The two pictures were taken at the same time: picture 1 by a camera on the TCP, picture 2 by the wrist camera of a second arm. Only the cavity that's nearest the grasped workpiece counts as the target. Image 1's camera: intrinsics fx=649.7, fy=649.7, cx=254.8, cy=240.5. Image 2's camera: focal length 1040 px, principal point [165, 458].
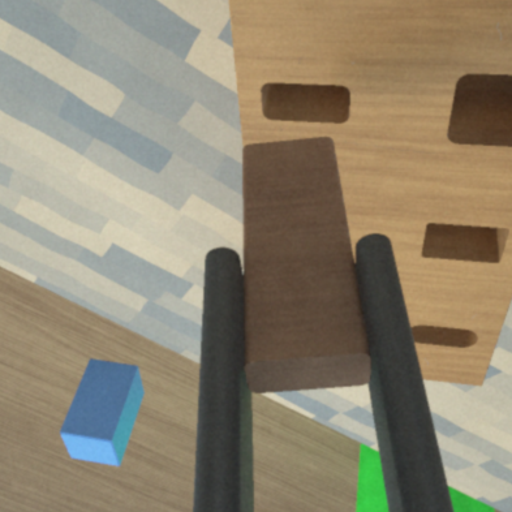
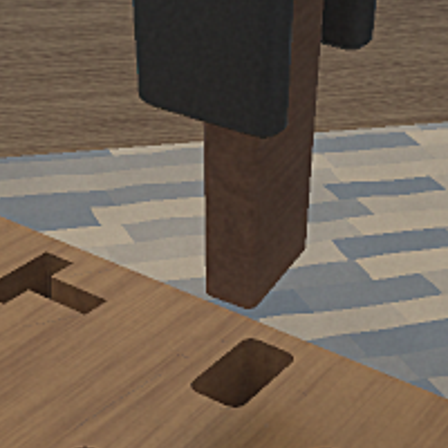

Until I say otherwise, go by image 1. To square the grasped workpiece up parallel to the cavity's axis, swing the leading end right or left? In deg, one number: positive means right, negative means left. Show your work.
Leading end at [288, 157]
50 mm back along its center line: [307, 366]
If it were straight, that would be at [242, 365]
The difference has a component of 63.3 px right
At about 6.73 px/mm, that's 63.3 / 6.73 = 9.4 mm
Its rear end leans asin(9.4 / 50) = 11° that way, so its leading end points left
So: 11
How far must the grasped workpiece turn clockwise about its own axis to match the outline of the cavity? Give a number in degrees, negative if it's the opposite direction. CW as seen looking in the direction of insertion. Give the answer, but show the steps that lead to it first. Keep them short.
Across its leading end, its midline runs from [243, 161] to [334, 152]
Matched to the cavity, that would run from [243, 160] to [334, 154]
So it's rolled about 2° counterclockwise
So: 2
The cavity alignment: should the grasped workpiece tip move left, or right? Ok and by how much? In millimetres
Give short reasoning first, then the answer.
Leading end at [288, 157], cavity at [305, 103]
Gap along the axis ≈ 18.1 mm
Pushed straight in, it lands at [300, 106]
Its miss has a component of 4.6 px left
Scale that way ≈ 4.53 px/mm
Offset = 4.6 / 4.53 = 1.0 mm
So: right, 1.0 mm
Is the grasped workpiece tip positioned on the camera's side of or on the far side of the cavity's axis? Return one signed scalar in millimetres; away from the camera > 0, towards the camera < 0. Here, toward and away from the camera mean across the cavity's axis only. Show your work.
Image 1: leading end at [288, 157], cavity at [305, 103]
Image 2: leading end at [256, 268], cavity at [243, 371]
Let g be the gap along the axis, d the offset away from image 1's camera, and s the offset to the right in image 1
s ≈ -1.0 mm
In image 1 it looks 11.0 mm out along the axis: 0.57 g + 0.82 d + 0.01 s = 11.0
In image 2 it looks 15.8 mm out along the axis: 0.83 g + 0.35 d - 0.44 s = 15.8
Solving: g = 18.2 mm, d = 0.8 mm
So: 0.8
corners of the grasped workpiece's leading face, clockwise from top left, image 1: [241, 144], [333, 135], [334, 169], [246, 177]
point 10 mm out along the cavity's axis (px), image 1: [299, 130]
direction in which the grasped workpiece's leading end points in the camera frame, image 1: [-0.02, -0.71, 0.70]
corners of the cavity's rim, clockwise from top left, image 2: [184, 387], [248, 335], [298, 356], [237, 411]
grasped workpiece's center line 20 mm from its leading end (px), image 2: [260, 153]
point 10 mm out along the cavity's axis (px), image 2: [250, 318]
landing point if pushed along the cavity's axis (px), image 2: [243, 366]
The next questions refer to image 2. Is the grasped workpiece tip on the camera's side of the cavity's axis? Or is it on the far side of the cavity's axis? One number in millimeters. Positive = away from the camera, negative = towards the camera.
1.4
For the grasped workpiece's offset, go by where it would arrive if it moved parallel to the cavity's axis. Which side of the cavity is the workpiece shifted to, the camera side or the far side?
The far side, 1.4 mm.
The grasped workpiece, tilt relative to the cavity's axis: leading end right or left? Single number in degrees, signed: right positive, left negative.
5
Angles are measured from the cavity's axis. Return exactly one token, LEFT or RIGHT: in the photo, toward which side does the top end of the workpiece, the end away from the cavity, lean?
LEFT
